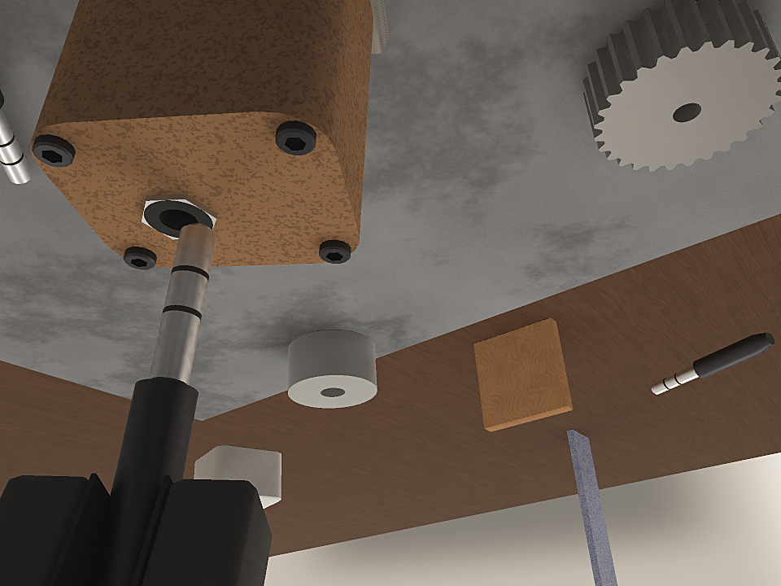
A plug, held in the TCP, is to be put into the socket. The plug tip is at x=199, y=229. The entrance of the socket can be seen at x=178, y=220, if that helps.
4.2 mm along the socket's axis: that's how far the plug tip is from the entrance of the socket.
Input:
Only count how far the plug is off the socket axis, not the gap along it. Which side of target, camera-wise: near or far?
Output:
Near.

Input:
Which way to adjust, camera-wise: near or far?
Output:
Far.

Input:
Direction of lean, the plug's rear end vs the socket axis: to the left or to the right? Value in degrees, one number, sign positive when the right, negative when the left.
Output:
-0.6

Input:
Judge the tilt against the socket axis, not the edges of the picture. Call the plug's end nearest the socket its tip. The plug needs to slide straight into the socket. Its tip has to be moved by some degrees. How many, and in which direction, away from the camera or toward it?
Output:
1.9 degrees, away from the camera.

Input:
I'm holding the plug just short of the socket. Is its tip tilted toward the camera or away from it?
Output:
Toward the camera.

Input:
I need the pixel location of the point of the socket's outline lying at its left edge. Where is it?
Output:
x=159, y=216

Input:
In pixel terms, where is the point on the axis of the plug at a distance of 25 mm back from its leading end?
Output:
x=173, y=360

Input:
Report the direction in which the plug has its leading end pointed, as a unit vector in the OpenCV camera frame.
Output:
[0.06, -0.90, 0.44]

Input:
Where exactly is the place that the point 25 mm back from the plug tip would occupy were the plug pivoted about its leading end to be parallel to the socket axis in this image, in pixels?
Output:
x=175, y=358

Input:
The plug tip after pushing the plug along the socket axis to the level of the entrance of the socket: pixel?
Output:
x=203, y=210

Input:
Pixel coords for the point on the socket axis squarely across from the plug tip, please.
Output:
x=174, y=239
